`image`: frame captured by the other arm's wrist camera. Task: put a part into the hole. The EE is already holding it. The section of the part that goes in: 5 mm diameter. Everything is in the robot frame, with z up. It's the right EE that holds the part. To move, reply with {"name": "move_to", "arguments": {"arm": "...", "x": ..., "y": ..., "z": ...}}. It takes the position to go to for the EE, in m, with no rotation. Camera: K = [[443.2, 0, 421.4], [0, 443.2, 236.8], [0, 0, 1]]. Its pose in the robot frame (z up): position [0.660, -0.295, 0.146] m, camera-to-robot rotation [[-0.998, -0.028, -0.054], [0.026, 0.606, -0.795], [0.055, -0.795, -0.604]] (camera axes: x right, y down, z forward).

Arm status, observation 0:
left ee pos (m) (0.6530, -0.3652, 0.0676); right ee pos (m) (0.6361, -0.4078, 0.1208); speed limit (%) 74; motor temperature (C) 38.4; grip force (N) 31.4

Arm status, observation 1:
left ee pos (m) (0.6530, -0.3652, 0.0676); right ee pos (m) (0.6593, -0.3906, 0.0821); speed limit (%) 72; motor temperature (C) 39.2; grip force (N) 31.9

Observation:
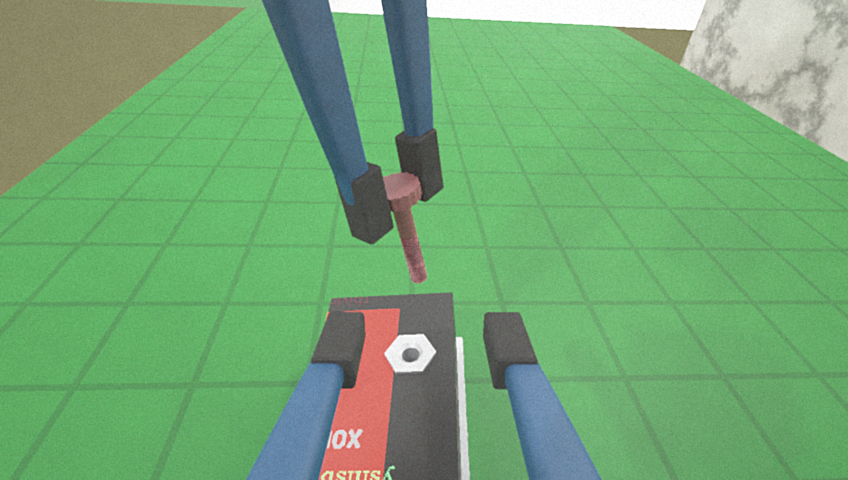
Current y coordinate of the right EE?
-0.3906 m
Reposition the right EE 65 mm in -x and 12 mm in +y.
{"name": "move_to", "arguments": {"arm": "right", "x": 0.5943, "y": -0.3786, "z": 0.0821}}
